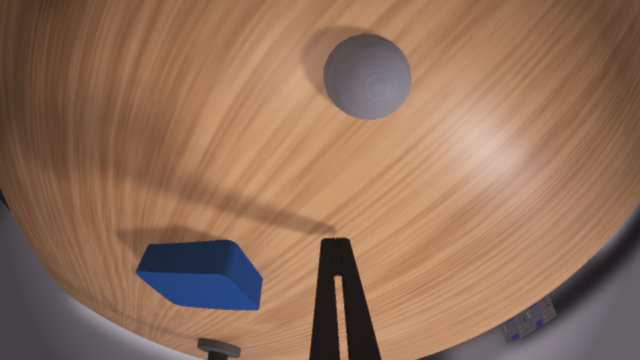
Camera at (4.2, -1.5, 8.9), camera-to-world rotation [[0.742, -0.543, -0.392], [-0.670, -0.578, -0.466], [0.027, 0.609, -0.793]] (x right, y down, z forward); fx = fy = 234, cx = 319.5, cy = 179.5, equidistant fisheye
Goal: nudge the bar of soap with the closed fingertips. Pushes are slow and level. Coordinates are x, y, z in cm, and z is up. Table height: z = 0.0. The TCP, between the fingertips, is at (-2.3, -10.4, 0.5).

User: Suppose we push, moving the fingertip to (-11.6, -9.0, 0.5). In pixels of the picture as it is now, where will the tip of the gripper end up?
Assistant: (231, 279)

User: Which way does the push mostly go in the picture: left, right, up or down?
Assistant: left

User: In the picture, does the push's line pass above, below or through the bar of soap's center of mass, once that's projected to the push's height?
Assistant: Below it

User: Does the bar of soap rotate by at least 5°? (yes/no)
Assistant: yes

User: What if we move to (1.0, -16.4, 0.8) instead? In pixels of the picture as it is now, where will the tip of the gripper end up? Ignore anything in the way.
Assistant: (425, 257)

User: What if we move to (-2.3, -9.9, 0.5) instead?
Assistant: (329, 237)
